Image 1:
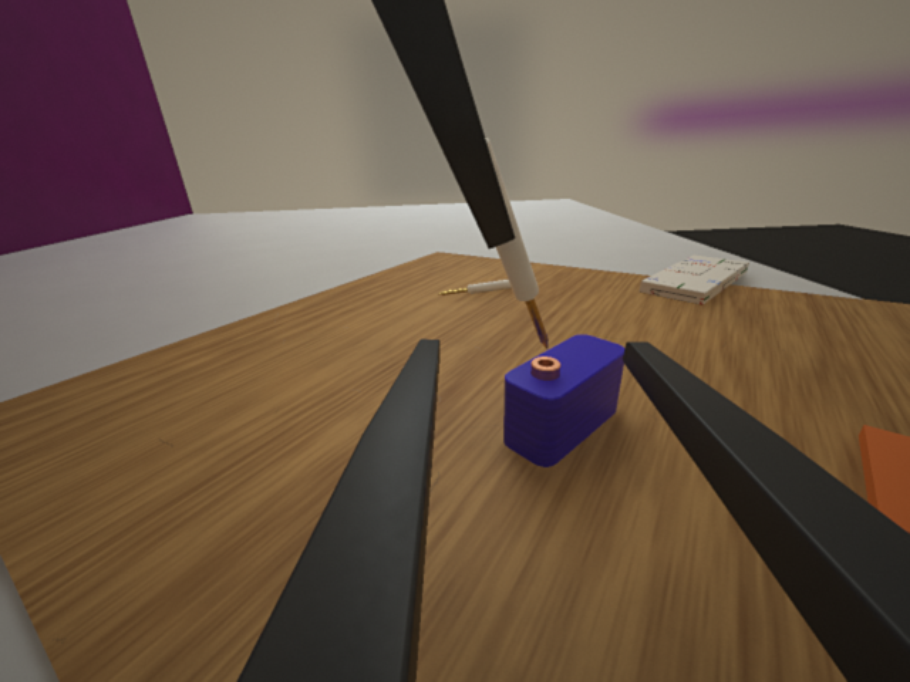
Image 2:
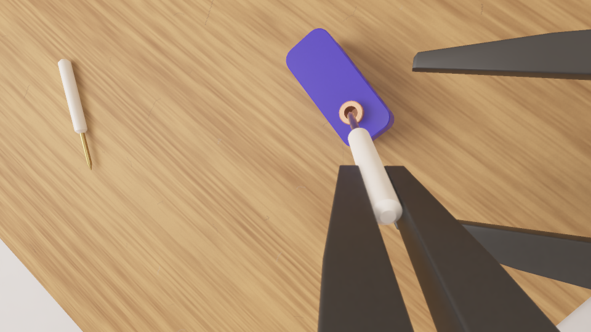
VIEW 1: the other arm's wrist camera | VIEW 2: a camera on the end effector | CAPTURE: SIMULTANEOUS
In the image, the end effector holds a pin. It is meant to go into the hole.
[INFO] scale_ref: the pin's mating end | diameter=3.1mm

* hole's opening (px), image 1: (545, 362)
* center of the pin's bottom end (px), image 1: (547, 348)
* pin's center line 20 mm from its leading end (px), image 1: (533, 309)
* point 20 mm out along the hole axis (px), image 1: (549, 312)
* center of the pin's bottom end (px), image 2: (349, 112)
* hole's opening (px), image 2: (350, 112)
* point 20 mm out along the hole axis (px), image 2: (341, 110)
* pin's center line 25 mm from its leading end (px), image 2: (357, 135)
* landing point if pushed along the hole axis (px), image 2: (351, 112)
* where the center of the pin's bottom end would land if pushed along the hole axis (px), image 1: (546, 363)
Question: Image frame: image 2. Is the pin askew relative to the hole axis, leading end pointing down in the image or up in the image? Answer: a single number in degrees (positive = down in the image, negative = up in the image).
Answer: -22.3
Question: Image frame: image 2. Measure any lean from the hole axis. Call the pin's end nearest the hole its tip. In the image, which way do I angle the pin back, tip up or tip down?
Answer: Tip down
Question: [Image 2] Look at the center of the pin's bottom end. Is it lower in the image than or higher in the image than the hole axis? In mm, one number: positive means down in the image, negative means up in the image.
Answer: 0
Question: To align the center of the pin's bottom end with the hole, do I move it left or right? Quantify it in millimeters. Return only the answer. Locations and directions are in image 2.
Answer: 1 mm left
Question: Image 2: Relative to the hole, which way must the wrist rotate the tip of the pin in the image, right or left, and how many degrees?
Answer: Right, 16.4 degrees
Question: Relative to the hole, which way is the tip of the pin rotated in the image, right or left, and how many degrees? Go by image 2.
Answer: Left, 16.4 degrees
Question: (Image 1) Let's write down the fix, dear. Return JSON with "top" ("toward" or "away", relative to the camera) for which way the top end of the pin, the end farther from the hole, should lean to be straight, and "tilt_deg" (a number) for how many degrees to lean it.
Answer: {"top": "away", "tilt_deg": 23.8}
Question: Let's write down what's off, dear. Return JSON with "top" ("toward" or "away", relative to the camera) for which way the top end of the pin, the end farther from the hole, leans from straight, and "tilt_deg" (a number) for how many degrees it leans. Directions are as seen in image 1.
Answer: {"top": "toward", "tilt_deg": 23.8}
